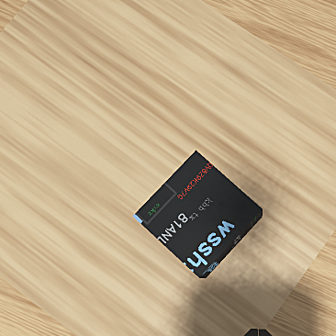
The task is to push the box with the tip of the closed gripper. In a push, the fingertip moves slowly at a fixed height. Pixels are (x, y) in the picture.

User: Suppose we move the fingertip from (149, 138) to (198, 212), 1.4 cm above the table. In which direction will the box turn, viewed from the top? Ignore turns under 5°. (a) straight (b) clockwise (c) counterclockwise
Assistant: a
